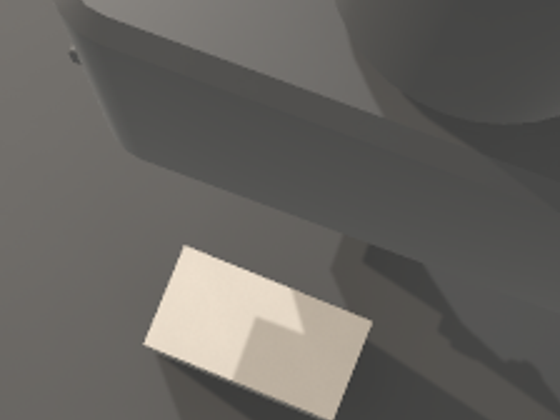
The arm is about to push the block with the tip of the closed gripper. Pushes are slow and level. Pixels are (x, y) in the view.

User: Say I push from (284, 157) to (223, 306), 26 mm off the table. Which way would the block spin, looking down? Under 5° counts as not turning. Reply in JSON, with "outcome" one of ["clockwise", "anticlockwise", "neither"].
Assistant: {"outcome": "anticlockwise"}
